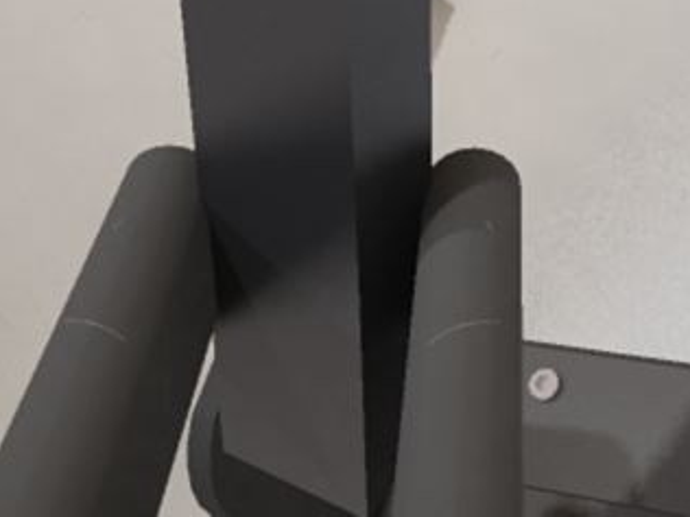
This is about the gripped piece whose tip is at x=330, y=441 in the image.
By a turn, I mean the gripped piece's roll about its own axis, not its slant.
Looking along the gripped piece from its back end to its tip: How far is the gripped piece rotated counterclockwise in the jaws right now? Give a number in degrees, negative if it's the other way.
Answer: -28
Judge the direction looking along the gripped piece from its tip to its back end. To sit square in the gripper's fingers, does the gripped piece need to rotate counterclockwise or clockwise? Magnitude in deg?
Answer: Clockwise, 28 deg
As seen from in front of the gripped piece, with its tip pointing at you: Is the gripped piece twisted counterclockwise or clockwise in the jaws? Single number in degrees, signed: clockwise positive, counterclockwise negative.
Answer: -28
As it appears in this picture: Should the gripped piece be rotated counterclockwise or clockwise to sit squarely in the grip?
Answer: Counterclockwise
